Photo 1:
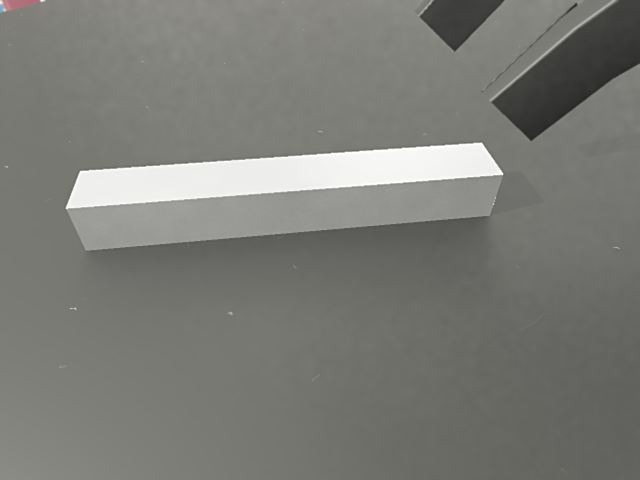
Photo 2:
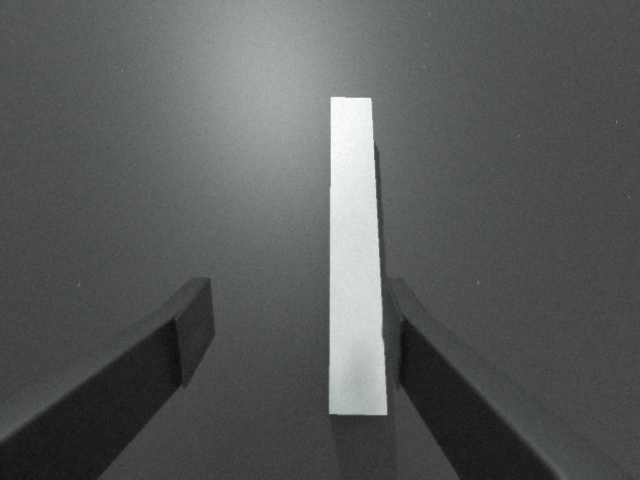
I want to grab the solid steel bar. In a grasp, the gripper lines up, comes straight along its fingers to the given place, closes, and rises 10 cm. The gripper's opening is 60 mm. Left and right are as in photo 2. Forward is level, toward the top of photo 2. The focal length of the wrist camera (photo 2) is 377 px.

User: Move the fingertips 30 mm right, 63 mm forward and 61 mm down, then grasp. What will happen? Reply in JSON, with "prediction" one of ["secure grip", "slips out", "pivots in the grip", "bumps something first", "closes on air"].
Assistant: {"prediction": "secure grip"}
